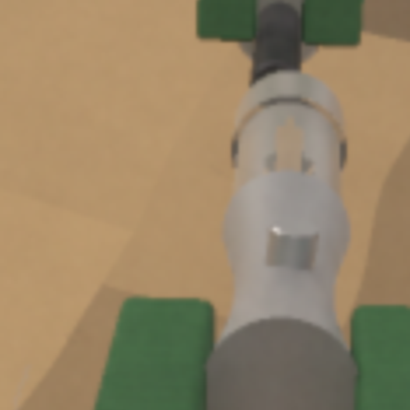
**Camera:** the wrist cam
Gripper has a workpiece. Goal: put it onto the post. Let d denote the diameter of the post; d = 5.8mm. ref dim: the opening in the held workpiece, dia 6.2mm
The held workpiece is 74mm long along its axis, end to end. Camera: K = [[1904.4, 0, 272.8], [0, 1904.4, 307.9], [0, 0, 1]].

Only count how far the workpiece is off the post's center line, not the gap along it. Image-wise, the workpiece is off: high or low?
Low

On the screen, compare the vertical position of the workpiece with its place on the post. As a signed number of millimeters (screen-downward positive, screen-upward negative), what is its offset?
+1.0 mm

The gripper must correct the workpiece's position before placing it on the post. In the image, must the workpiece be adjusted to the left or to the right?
To the left
